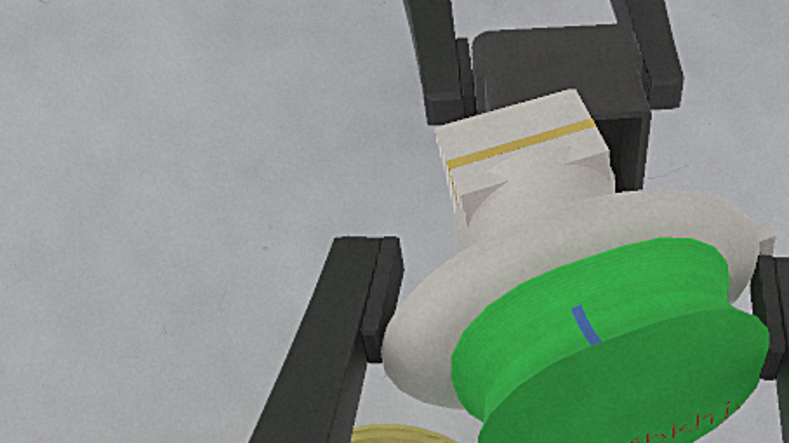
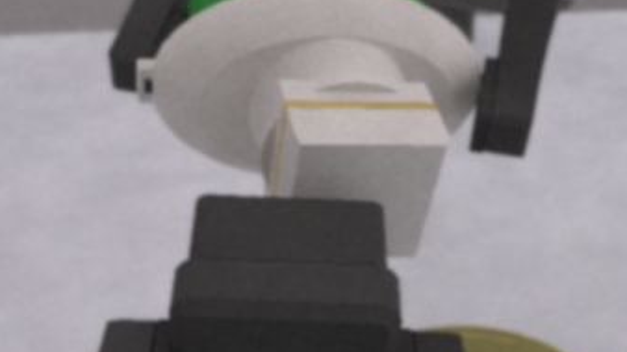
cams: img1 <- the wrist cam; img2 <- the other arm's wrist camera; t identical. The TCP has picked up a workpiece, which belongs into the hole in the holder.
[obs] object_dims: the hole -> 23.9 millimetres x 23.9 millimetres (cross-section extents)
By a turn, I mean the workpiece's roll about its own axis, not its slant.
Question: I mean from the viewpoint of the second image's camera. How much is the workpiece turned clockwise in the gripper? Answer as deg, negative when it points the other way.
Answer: 5

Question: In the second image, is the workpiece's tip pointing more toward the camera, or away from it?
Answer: toward
